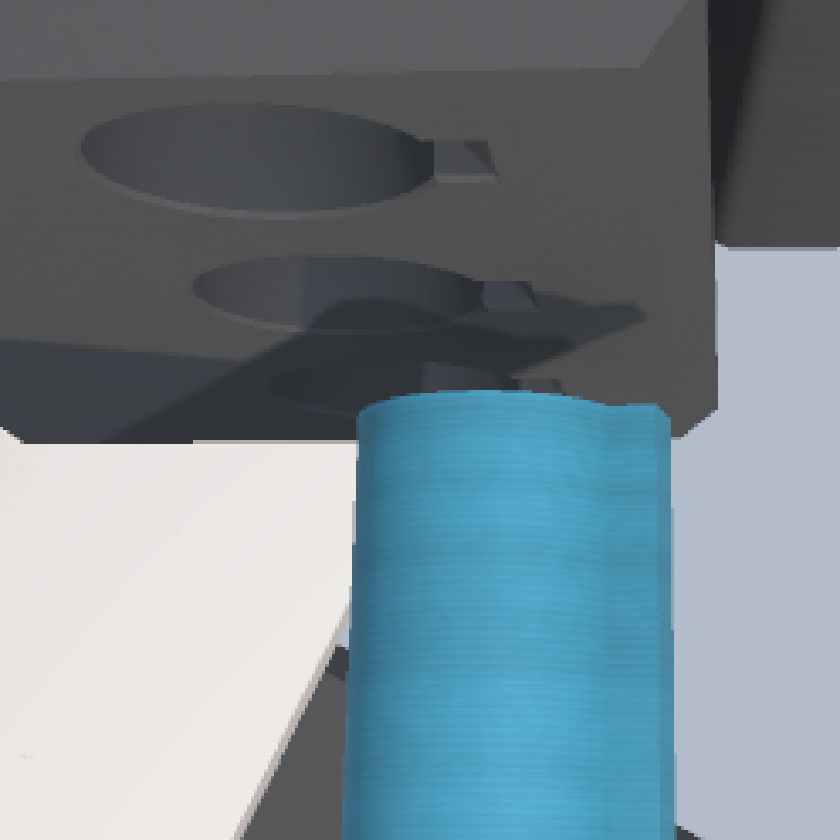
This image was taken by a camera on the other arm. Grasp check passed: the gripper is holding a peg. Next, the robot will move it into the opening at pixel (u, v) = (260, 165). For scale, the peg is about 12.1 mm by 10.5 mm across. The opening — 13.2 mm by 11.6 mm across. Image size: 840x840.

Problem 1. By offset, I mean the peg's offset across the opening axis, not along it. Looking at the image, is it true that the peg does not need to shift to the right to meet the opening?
Yes
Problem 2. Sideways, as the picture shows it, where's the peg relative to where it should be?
Too far right
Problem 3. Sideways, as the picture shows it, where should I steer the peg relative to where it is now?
Further left
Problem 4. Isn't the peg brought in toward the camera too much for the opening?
No
